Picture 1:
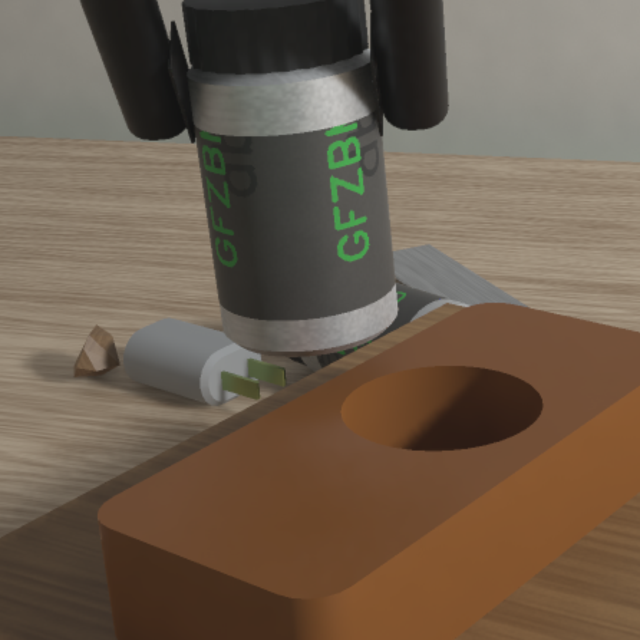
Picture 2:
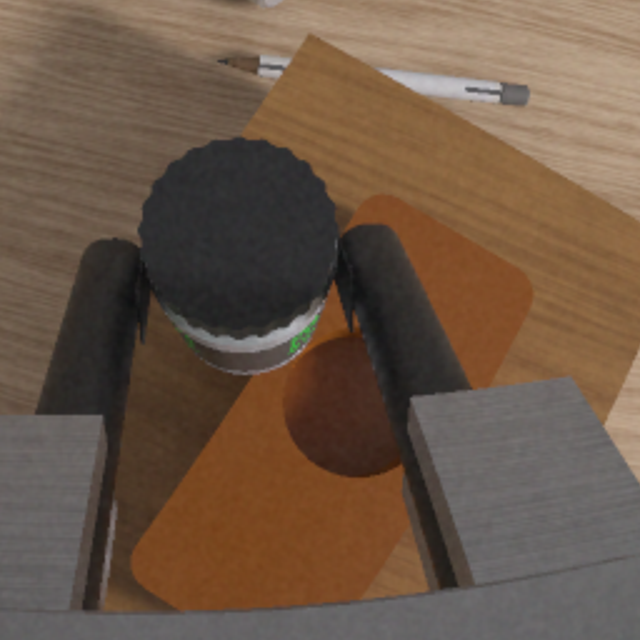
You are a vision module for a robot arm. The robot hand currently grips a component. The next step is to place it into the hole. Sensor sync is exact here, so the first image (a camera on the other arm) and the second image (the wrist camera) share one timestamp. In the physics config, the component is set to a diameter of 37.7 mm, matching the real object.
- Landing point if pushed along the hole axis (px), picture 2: [246, 307]
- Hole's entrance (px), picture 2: [360, 401]
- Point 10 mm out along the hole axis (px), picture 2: [365, 398]
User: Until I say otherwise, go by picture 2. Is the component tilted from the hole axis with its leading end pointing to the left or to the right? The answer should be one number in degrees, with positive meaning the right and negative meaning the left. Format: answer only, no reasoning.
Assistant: 2.0
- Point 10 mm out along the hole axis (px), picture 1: [439, 359]
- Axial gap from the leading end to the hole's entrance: 7.2 mm
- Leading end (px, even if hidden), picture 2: [247, 302]
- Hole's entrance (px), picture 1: [441, 405]
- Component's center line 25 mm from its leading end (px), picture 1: [298, 215]
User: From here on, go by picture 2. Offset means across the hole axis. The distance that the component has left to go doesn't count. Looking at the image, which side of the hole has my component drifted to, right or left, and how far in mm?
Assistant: Left, 29.1 mm
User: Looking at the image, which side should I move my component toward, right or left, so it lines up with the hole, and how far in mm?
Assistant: Right, 29.1 mm
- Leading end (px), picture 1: [311, 326]
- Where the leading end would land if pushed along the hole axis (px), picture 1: [314, 357]
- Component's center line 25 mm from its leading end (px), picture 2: [244, 283]
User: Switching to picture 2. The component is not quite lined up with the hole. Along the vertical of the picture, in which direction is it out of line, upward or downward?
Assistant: Upward
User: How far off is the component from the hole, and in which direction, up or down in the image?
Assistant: 26.2 mm up
